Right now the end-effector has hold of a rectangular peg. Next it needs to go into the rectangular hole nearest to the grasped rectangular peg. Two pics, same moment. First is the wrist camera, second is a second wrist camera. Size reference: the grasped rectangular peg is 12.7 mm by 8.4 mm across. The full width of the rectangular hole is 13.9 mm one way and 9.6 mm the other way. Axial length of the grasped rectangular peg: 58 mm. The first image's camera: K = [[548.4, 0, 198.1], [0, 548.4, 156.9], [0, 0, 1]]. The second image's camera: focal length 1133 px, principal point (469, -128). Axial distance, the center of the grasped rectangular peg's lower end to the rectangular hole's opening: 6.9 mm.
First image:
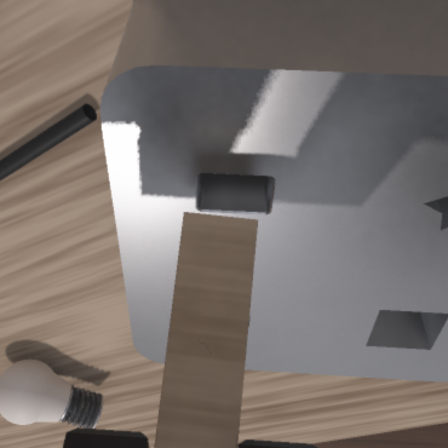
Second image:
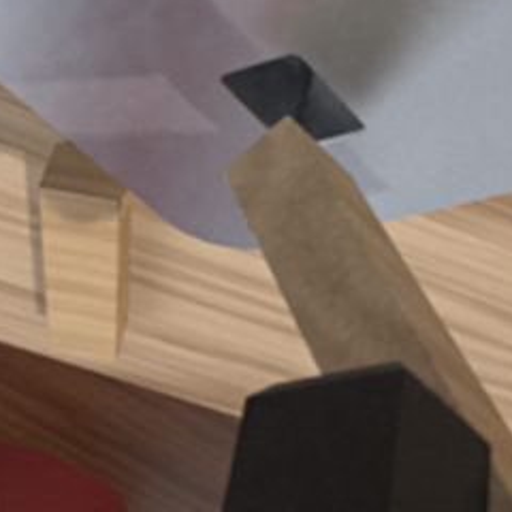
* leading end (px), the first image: (221, 219)
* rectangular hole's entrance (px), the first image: (234, 194)
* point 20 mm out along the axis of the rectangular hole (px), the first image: (232, 283)
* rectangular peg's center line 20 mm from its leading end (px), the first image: (208, 337)
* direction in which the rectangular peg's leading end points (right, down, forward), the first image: [0.12, -0.96, 0.25]
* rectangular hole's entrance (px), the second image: (294, 105)
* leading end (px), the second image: (289, 174)
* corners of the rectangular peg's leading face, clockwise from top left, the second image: (220, 171), (287, 114), (352, 176), (291, 230)
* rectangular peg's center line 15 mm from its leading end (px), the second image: (345, 274)
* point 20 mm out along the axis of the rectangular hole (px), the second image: (255, 280)
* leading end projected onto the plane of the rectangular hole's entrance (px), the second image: (301, 118)
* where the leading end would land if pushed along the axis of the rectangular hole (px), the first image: (222, 191)
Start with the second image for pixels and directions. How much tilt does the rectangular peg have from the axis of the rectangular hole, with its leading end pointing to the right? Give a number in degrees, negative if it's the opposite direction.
-27.7
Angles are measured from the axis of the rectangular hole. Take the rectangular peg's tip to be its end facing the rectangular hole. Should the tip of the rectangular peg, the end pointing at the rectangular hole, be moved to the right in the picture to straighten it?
Yes
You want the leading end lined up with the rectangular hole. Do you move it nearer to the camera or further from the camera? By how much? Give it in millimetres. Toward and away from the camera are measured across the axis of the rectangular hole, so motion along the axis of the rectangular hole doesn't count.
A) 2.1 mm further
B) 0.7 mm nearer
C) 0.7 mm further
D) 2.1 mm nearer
D
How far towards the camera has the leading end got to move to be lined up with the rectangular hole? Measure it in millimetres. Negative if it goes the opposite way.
2.1
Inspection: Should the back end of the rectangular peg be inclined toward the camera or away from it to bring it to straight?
The back end should be inclined 21.1° away from the camera.
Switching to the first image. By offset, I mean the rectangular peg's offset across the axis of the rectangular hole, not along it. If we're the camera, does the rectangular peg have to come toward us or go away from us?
away from us
